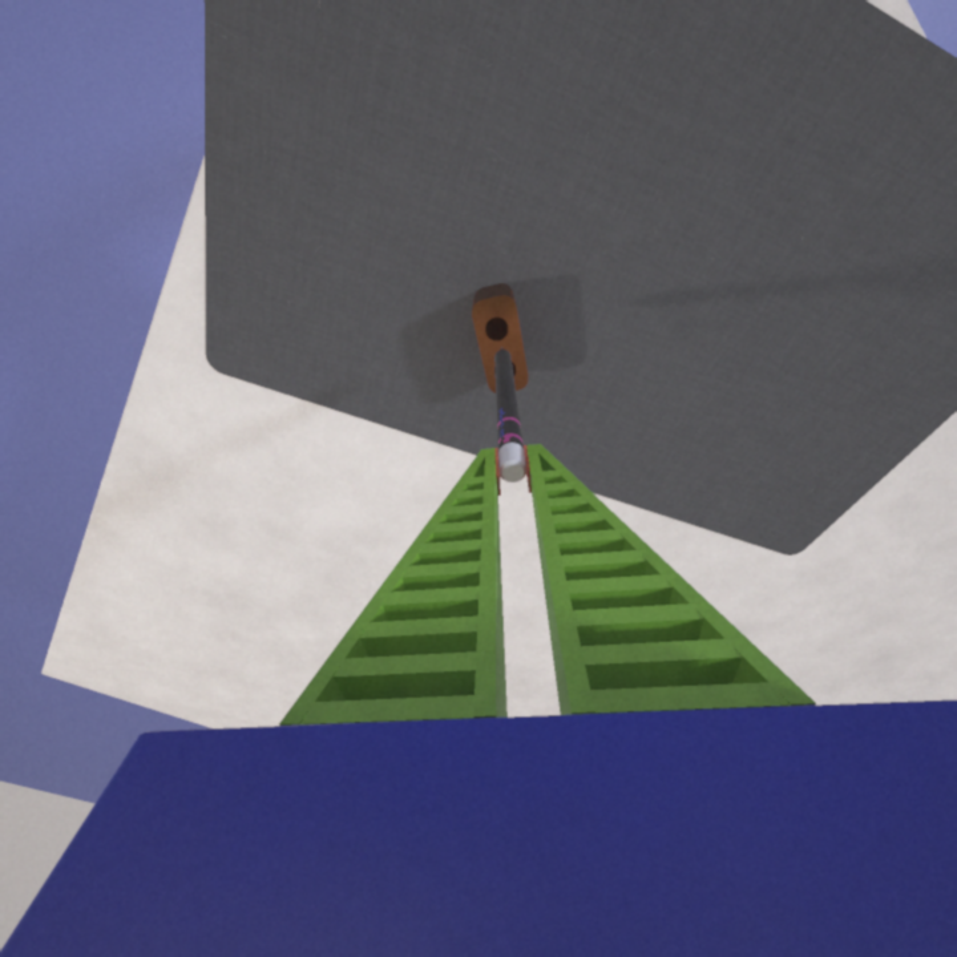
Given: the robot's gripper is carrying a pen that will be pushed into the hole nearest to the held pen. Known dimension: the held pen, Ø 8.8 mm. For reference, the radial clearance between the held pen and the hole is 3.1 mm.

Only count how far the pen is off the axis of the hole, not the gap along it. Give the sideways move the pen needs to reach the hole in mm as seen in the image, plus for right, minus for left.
-2.4 mm
